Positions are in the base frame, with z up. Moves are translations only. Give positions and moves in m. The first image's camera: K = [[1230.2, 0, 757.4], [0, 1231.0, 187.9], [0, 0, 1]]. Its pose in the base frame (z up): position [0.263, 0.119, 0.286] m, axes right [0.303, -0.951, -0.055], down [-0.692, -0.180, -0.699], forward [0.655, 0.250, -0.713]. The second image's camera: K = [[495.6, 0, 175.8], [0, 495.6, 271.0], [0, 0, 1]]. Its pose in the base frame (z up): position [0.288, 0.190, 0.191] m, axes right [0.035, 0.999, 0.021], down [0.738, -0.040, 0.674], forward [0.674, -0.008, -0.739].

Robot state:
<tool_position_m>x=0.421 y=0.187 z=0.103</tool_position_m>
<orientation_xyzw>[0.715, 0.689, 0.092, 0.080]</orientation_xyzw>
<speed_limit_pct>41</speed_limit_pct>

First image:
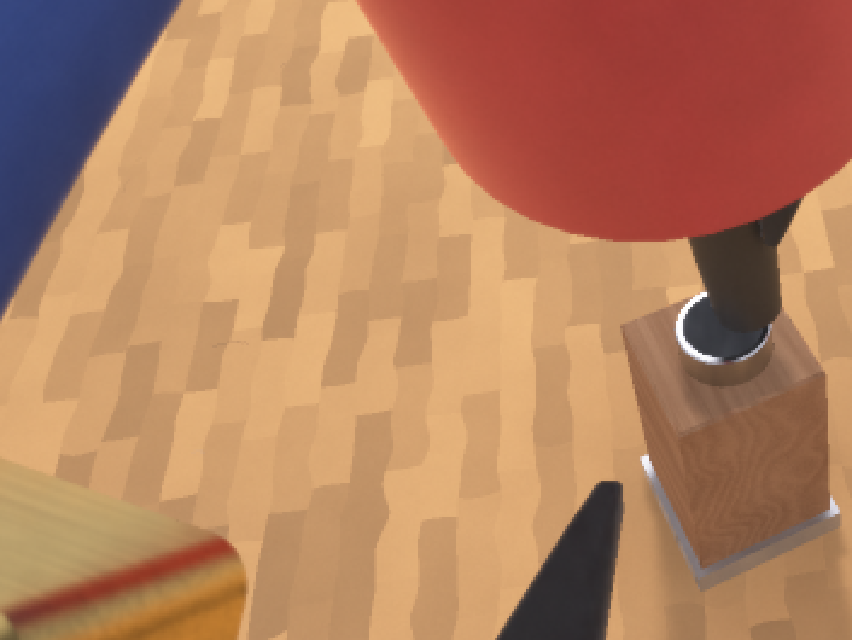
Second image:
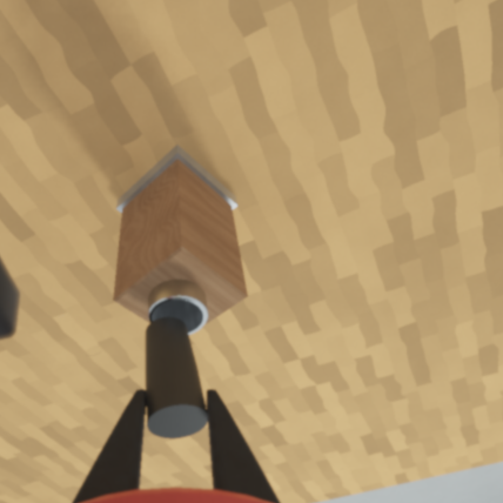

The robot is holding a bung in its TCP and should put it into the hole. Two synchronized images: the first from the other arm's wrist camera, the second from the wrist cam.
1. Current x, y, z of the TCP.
x=0.421 y=0.187 z=0.103
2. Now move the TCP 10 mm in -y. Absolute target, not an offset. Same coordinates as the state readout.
x=0.421 y=0.177 z=0.103
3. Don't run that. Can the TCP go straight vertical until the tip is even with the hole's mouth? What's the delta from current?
x=0.000 y=0.000 z=-0.002
